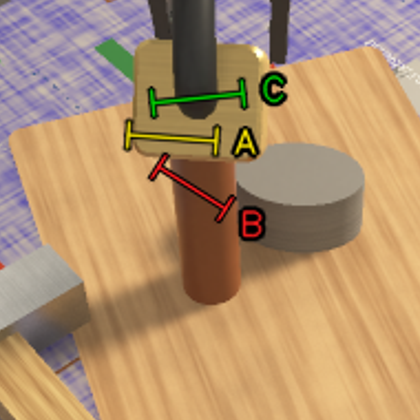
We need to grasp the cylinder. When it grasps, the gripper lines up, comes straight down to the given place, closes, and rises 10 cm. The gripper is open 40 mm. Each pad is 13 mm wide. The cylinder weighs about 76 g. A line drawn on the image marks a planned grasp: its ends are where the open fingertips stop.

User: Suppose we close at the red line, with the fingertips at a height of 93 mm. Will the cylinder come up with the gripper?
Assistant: No
